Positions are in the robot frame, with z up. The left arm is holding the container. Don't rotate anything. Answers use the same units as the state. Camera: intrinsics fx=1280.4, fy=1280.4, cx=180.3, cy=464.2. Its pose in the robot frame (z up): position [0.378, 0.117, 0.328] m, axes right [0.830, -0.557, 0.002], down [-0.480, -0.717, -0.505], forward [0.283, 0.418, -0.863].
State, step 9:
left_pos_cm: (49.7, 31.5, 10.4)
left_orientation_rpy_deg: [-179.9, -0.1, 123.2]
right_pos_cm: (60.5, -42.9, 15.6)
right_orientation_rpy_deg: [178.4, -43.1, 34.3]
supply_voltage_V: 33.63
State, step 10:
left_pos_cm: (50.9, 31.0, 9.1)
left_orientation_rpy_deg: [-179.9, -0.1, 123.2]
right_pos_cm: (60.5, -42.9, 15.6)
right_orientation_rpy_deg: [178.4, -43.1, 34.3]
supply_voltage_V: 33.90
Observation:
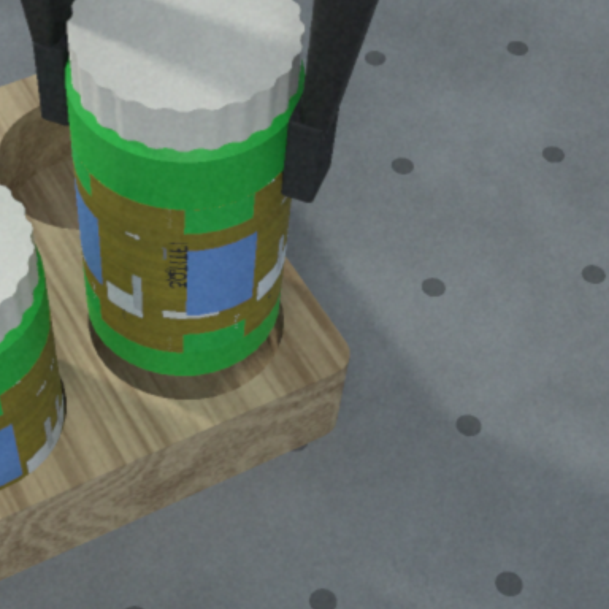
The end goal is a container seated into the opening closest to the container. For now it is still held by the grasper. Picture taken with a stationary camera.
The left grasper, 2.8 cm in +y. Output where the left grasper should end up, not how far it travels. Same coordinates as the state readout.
(50.9, 33.8, 9.1)
